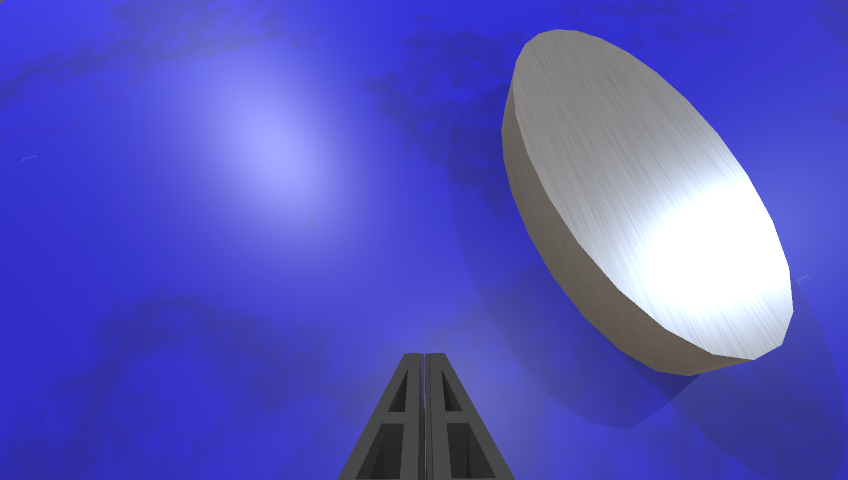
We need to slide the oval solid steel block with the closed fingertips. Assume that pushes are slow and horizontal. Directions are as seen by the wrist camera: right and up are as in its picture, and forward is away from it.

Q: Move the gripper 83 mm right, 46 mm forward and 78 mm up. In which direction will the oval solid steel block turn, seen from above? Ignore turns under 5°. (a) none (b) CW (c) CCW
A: a
